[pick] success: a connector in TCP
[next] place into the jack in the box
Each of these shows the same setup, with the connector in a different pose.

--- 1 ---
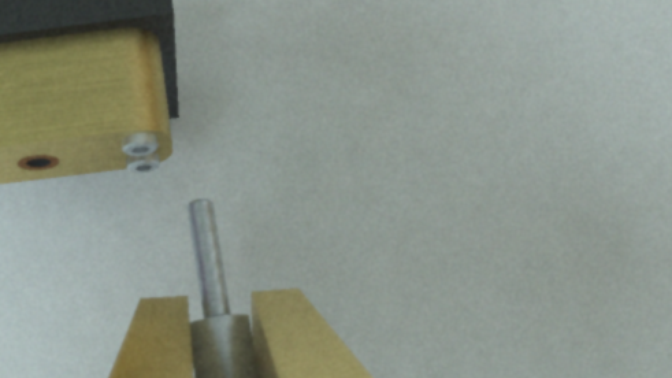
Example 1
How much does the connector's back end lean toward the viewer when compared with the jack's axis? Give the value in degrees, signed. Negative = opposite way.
-0.6
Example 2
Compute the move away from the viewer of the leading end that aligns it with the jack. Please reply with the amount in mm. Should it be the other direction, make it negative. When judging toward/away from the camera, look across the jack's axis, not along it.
17.3
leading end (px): (199, 201)
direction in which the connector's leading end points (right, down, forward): [-0.16, -0.91, 0.38]

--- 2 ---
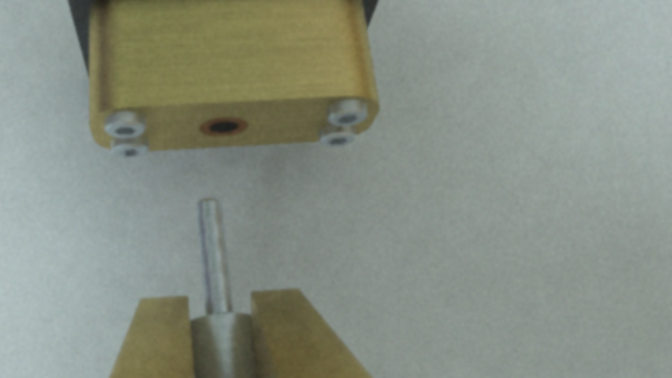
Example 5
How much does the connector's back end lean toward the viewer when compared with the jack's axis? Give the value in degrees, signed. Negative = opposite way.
1.6
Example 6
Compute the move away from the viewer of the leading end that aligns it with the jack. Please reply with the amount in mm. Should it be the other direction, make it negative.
-2.3
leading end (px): (207, 201)
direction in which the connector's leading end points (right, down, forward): [-0.10, -0.90, 0.42]

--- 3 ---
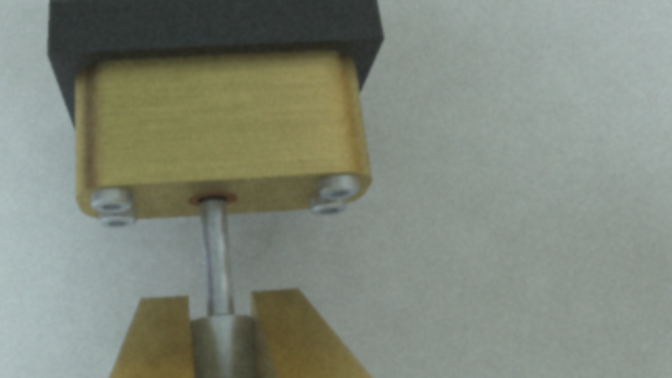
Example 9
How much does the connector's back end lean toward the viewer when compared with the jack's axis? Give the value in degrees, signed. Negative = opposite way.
0.0
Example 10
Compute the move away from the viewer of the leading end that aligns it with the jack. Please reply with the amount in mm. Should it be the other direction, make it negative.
0.0
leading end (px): (212, 200)
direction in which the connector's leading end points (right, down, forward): [-0.07, -0.91, 0.40]

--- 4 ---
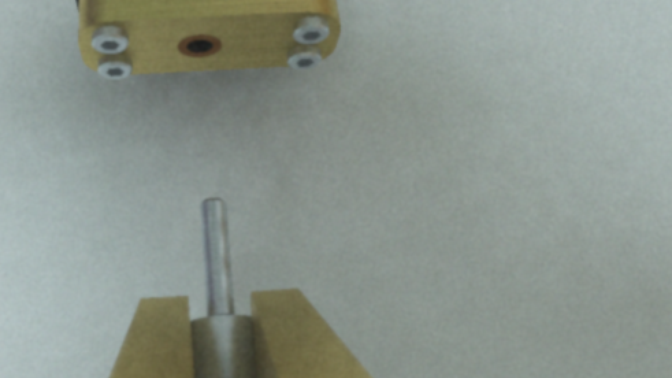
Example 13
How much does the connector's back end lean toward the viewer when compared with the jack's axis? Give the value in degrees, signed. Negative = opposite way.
-2.3
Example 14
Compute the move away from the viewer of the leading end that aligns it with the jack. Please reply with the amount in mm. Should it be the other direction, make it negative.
3.0
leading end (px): (212, 200)
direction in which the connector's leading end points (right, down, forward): [-0.07, -0.91, 0.40]

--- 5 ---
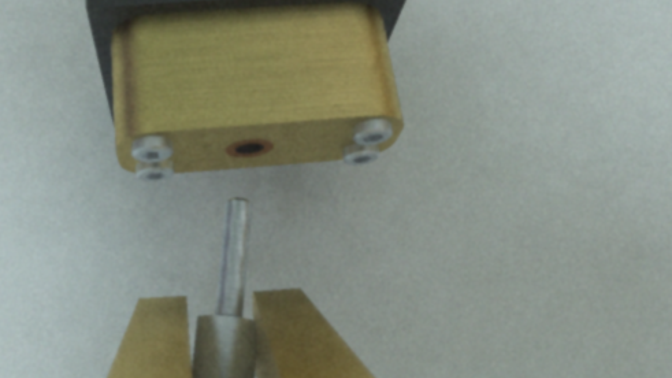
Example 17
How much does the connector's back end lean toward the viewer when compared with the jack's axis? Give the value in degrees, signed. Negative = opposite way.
-1.0
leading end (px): (239, 200)
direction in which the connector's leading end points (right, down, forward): [0.09, -0.92, 0.38]

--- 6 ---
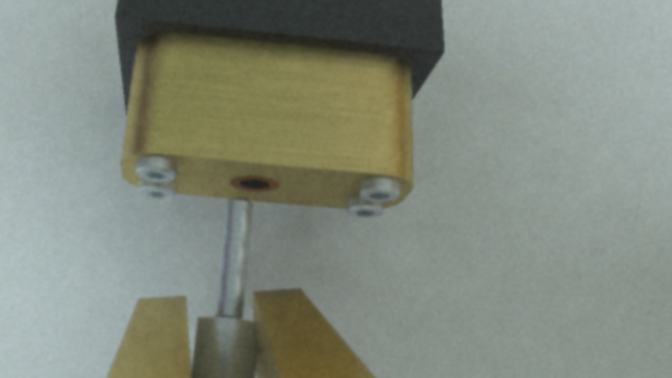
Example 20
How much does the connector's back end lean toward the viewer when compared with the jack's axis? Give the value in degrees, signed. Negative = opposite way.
-3.5
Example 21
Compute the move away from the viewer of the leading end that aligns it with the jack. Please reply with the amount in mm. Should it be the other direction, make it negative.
1.2
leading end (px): (240, 199)
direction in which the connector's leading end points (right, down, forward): [0.09, -0.93, 0.35]
